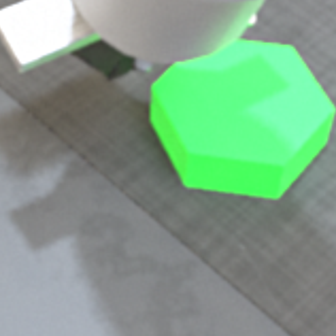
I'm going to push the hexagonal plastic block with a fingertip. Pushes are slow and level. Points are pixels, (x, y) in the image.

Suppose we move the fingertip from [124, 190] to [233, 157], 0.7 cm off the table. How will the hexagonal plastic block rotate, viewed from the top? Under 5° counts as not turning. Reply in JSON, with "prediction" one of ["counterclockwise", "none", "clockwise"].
{"prediction": "counterclockwise"}
